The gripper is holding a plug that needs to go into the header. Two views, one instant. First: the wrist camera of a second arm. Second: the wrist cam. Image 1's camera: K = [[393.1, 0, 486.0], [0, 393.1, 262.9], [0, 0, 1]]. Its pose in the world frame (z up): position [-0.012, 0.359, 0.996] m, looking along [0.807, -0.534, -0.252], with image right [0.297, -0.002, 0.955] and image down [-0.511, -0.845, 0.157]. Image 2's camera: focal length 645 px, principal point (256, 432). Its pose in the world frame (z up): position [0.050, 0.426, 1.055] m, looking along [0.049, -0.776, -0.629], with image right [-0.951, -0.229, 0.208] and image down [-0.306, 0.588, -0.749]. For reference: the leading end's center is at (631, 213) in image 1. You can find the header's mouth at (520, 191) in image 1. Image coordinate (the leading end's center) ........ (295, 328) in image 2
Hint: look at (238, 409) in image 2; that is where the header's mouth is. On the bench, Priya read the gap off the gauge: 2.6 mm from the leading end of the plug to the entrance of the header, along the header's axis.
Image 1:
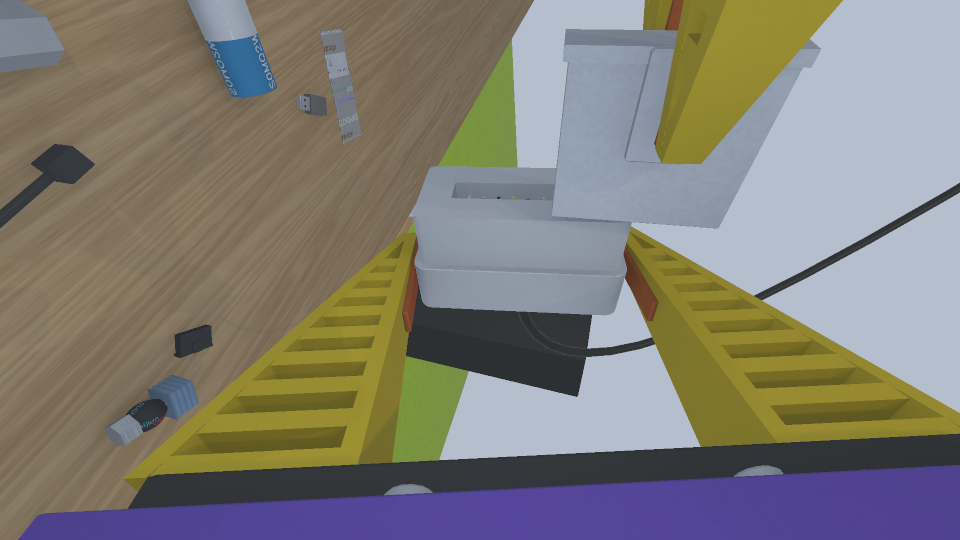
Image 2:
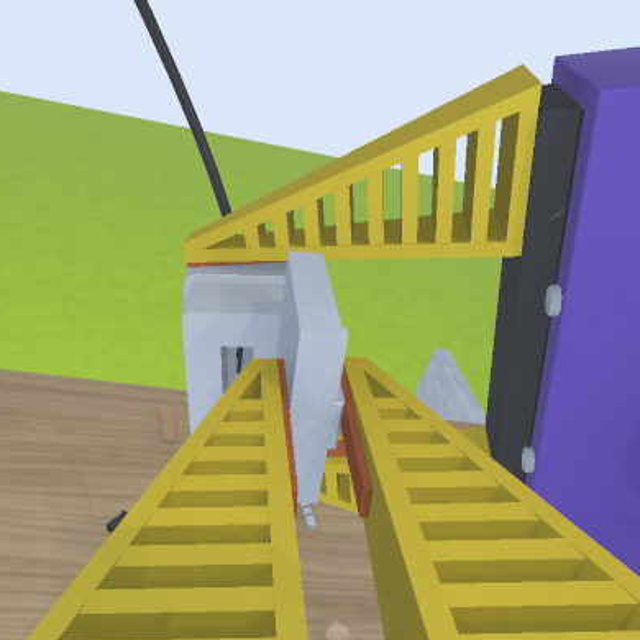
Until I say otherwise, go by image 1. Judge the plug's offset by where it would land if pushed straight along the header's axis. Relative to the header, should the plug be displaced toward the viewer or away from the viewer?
Away from the viewer
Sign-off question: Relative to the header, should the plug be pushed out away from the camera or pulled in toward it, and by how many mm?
Out away from the camera, 7 mm
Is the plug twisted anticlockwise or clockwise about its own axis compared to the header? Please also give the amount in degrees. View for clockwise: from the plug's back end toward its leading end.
4° clockwise
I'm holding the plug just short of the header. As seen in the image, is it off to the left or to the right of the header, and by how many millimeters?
To the right, 20 mm
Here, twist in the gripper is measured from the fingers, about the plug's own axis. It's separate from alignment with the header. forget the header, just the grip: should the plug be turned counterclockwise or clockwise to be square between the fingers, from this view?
counterclockwise
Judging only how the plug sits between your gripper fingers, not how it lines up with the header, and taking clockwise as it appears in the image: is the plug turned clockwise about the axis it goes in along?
Yes
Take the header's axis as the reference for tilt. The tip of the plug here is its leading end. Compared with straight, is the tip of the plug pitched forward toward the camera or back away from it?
The tip is pitched back away from the camera.
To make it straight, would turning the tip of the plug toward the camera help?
Yes
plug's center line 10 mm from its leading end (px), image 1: (646, 162)
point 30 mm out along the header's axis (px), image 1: (527, 18)
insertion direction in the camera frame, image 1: [0.03, 0.74, 0.68]
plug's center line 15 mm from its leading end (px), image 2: (302, 376)
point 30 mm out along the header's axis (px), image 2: (224, 522)
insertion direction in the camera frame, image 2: [0.05, -0.61, 0.79]
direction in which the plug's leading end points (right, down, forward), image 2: [-0.02, -0.61, 0.79]
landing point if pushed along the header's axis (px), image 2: (295, 320)
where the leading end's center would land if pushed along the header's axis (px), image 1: (627, 224)
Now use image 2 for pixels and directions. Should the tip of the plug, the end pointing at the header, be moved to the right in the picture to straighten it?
Yes
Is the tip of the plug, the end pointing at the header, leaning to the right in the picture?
No
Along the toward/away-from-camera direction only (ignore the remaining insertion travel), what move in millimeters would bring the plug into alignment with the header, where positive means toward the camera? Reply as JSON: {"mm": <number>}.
{"mm": -20}
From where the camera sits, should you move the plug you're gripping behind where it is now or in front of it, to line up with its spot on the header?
Behind
